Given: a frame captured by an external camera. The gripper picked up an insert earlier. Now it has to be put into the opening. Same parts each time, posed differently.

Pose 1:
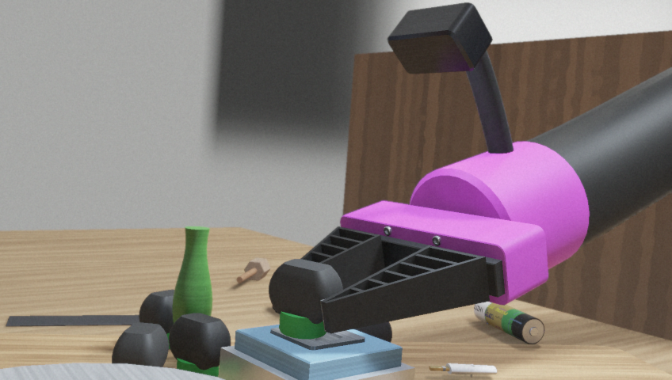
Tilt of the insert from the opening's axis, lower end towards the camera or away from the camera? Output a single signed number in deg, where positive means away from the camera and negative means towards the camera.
5
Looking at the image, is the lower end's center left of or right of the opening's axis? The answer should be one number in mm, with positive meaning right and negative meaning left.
-6.7
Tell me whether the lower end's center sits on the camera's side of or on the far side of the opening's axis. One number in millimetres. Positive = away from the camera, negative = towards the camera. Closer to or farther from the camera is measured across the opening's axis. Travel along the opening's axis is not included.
-10.0
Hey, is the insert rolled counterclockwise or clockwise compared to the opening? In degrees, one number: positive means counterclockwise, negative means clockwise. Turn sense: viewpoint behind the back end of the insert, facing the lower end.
21
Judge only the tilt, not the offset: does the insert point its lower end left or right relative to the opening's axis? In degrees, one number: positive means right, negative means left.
0

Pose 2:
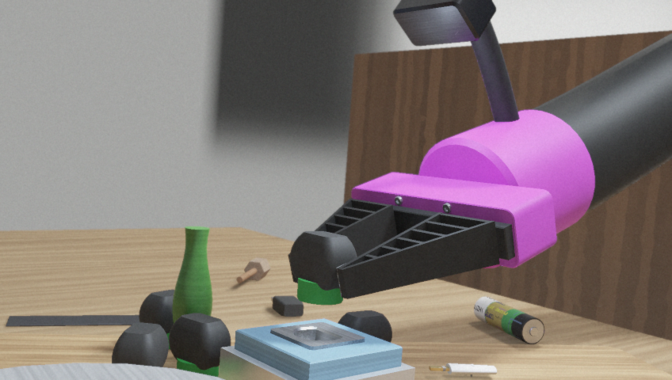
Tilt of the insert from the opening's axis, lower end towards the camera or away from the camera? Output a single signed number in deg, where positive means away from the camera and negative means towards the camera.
0
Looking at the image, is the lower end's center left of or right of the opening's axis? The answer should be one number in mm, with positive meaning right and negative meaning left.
0.0
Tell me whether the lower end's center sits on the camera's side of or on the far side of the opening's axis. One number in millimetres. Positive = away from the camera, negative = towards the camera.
0.0
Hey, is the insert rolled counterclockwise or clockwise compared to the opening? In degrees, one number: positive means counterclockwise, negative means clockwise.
0
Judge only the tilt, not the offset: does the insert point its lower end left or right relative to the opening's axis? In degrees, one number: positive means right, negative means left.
0

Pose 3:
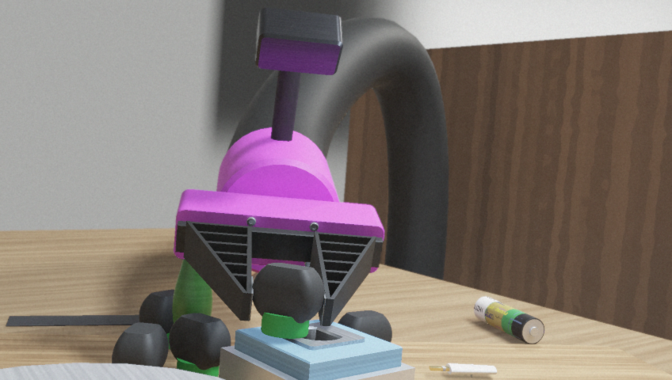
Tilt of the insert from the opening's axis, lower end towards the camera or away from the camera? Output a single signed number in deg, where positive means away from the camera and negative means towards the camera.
-2
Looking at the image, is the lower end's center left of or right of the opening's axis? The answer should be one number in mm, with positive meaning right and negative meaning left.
-15.3
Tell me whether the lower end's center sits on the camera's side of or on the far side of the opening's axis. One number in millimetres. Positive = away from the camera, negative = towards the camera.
-5.0
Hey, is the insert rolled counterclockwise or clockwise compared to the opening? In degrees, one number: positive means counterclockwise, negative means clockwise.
28
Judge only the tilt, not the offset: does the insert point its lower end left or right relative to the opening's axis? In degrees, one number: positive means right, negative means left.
-1
